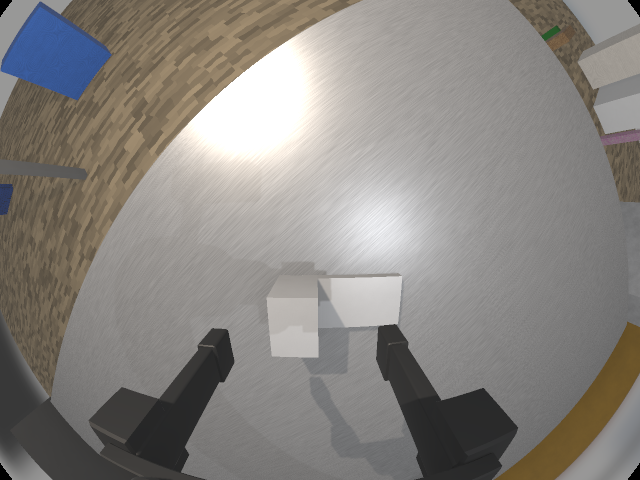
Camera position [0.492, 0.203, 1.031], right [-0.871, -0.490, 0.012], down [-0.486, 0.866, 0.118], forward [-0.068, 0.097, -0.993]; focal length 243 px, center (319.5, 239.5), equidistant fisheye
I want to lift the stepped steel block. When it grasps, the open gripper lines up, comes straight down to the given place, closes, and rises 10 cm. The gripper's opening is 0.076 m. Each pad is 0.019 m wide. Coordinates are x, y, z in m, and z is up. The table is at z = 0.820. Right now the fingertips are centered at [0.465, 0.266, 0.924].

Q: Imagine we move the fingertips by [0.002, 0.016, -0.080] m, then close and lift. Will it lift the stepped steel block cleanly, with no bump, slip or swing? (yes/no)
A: yes
